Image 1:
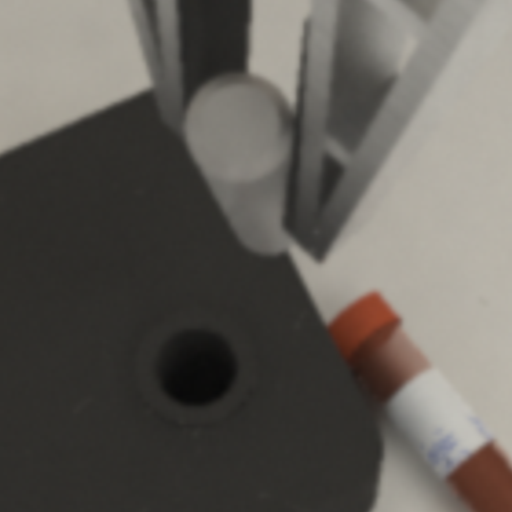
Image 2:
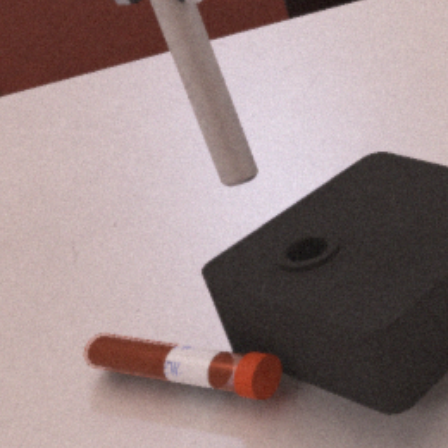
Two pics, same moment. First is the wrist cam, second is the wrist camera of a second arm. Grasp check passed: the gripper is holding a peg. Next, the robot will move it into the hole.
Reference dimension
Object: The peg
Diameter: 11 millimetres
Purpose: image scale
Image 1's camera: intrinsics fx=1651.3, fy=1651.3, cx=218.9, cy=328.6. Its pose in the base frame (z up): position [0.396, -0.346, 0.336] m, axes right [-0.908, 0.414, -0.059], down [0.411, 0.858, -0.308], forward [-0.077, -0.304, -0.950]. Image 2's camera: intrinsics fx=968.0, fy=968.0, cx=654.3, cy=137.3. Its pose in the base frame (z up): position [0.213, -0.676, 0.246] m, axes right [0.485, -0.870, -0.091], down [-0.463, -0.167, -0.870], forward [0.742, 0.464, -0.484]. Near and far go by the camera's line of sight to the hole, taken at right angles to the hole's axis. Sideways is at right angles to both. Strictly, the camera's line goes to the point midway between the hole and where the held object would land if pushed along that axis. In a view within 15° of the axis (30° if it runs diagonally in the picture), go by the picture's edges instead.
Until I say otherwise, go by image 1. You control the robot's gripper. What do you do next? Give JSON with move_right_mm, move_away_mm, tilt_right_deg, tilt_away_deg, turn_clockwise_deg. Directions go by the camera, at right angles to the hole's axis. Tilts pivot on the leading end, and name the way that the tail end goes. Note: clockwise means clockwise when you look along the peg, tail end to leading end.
{"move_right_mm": -15.5, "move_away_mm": -9.5, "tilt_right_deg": 3, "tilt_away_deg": 15, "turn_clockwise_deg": 0}
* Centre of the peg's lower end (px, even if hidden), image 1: [269, 219]
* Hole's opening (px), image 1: [195, 366]
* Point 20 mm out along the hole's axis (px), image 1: [186, 330]
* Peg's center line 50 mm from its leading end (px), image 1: [255, 174]
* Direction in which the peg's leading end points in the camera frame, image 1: [0.07, 0.04, 1.00]
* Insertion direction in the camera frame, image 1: [0.06, 0.31, 0.95]
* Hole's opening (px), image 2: [307, 248]
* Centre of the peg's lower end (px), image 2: [241, 181]
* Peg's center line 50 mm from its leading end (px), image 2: [181, 22]
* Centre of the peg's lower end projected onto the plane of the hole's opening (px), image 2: [276, 281]
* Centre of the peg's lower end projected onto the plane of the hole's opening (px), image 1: [276, 300]
